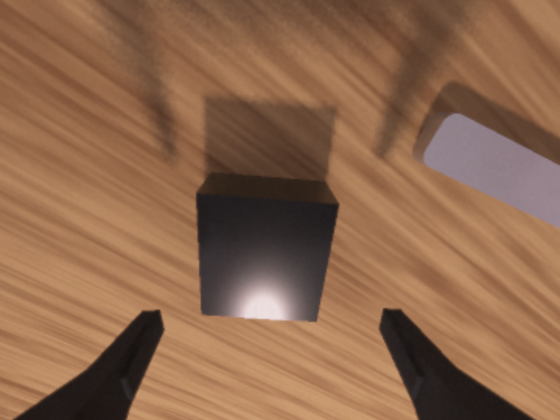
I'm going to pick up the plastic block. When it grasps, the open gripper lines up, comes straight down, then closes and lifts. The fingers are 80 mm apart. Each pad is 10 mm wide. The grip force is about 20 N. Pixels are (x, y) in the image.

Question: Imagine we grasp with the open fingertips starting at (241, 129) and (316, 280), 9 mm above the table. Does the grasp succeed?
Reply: No.
